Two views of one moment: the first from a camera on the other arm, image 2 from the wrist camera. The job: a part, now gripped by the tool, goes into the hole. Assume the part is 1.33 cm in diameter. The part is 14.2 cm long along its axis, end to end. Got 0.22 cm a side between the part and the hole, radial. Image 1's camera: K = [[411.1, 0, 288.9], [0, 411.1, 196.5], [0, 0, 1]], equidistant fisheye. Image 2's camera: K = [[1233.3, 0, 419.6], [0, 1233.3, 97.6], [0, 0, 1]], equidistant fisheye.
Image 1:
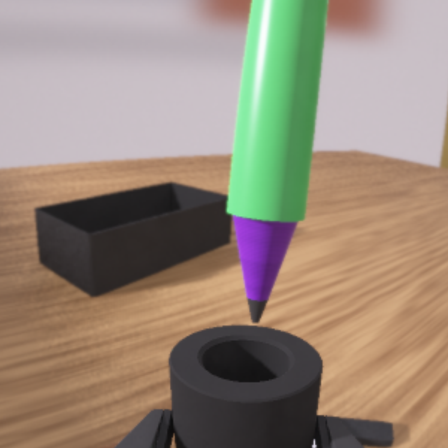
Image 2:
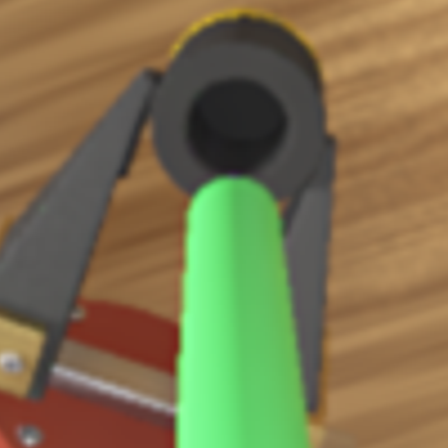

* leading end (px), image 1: (255, 322)
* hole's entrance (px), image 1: (246, 356)
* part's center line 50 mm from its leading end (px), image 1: (285, 39)
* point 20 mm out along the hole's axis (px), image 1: (249, 261)
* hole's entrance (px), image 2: (238, 129)
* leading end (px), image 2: (233, 178)
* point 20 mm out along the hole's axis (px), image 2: (232, 169)
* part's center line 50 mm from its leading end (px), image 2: (237, 304)
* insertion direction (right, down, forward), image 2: [-0.09, -0.28, 0.95]
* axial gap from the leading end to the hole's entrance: 10.1 mm
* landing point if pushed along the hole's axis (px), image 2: (236, 158)
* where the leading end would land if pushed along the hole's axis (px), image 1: (253, 369)

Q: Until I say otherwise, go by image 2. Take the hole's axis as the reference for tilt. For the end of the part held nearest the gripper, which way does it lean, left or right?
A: right

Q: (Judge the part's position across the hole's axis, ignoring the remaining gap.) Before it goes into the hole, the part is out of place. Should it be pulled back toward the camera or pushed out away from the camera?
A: Pulled back

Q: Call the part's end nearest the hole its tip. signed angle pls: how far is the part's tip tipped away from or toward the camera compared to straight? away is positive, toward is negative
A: +2°

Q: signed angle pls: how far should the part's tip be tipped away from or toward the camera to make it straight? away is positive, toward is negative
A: -2°

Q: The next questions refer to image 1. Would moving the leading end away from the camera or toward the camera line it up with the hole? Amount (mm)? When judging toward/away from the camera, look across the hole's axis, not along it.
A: away, 5.1 mm

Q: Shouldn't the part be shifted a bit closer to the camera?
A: No
